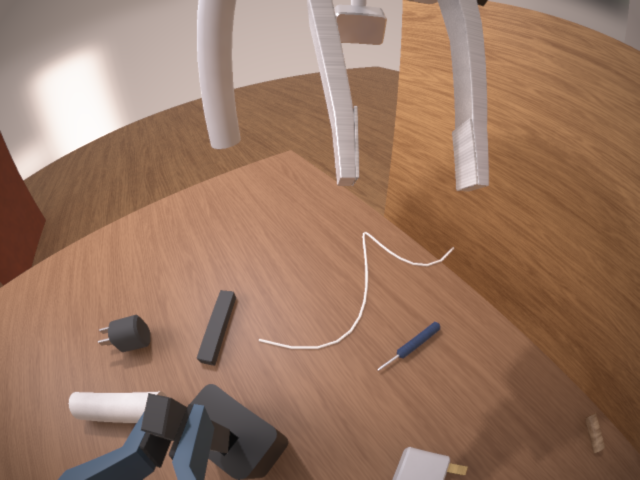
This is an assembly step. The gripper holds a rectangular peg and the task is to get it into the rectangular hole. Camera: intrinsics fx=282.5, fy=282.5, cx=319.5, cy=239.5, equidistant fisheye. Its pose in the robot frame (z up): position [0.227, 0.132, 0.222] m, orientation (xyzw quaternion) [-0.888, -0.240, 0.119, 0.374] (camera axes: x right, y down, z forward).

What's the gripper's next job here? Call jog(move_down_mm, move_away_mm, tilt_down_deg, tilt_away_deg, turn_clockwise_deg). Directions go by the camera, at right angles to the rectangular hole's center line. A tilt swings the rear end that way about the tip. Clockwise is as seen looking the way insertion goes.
jog(0.1, 0.0, 0, 2, 32)
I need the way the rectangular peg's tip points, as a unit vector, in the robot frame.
[-0.03, -0.01, -1.00]
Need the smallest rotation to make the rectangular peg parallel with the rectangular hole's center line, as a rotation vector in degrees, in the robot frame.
[0, -2, 0]
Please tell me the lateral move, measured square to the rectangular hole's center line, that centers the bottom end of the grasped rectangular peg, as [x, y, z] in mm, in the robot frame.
[0.0, -0.1, 0.0]
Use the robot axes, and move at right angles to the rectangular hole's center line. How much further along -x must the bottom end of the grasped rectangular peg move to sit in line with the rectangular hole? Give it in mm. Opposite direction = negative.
0.0
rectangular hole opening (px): (225, 441)
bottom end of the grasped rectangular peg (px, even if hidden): (220, 440)
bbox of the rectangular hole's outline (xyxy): [211, 427, 239, 456]
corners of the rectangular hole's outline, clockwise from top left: (225, 427), (239, 437), (224, 456), (211, 445)
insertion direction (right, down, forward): [0.03, 0.72, 0.69]
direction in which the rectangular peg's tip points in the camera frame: [0.00, 0.71, 0.70]
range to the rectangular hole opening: 17.2 cm
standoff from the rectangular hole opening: 7.1 mm
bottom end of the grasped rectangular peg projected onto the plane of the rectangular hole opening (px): (225, 441)
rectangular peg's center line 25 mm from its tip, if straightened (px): (202, 433)
